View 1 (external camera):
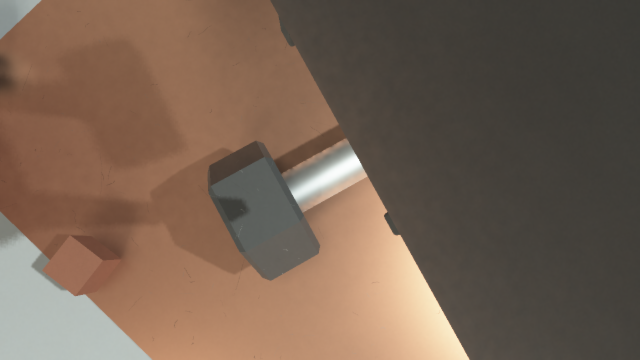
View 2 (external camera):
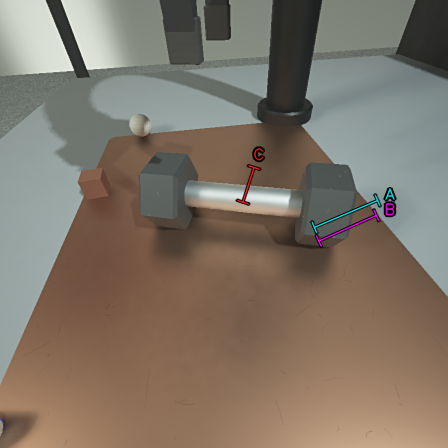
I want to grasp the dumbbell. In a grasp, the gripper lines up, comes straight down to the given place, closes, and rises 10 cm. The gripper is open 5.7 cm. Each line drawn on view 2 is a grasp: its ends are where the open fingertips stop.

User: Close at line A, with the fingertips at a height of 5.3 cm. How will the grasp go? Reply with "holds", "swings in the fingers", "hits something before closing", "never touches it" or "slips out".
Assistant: slips out
